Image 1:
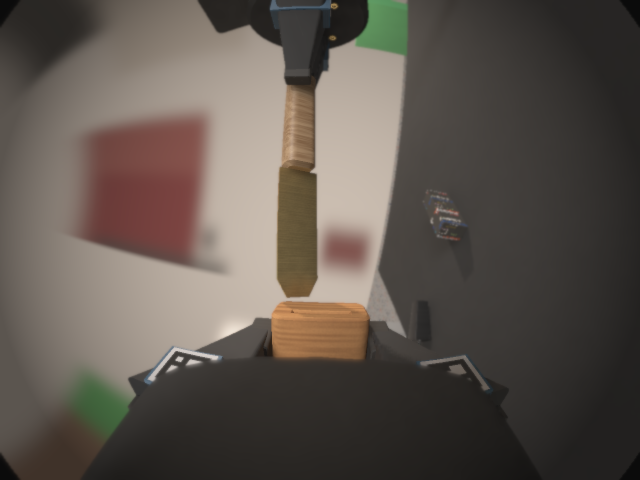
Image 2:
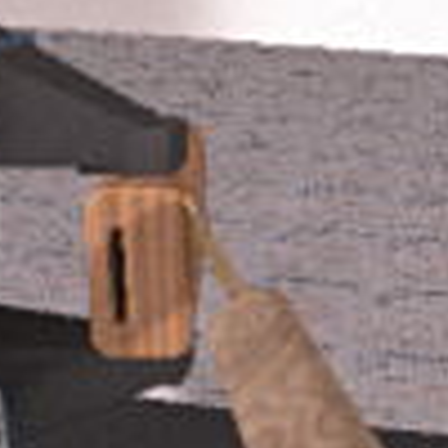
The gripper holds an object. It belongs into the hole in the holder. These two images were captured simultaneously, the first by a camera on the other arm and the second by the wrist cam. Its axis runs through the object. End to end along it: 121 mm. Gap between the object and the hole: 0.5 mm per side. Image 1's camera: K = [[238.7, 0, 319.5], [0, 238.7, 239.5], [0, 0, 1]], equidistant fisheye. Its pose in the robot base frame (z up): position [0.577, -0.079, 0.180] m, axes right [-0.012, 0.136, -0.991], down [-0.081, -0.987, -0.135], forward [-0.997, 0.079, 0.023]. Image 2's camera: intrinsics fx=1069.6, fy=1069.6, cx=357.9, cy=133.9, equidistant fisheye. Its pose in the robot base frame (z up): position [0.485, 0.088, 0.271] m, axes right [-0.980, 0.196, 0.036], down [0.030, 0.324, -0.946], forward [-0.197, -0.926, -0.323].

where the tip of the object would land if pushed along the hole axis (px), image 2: (208, 228)

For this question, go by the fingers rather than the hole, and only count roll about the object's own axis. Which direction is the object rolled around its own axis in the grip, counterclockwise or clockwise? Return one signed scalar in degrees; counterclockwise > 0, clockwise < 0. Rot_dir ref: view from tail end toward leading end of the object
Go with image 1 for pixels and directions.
30
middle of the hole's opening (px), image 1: (321, 312)
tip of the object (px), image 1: (297, 297)
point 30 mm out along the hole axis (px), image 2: (97, 341)
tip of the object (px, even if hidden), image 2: (208, 229)

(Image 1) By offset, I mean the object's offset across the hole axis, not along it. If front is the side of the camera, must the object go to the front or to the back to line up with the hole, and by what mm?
To the front, 18 mm.

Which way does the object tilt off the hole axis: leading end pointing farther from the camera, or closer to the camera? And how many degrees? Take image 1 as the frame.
10 degrees closer

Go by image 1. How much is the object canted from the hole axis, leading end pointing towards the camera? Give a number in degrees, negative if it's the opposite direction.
10

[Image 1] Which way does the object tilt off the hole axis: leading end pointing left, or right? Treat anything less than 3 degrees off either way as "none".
none

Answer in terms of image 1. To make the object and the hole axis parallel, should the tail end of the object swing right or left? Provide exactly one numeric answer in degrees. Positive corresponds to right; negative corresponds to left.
2
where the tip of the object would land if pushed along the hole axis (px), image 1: (297, 298)
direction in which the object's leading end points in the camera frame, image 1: [0.01, 0.99, -0.14]
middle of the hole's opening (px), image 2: (119, 279)
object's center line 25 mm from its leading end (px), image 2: (226, 268)

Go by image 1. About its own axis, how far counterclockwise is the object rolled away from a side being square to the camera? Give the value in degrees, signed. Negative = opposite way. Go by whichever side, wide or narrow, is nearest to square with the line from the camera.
23
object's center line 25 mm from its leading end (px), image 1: (297, 239)

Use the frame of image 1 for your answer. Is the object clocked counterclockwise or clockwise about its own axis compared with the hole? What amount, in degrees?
29 degrees counterclockwise
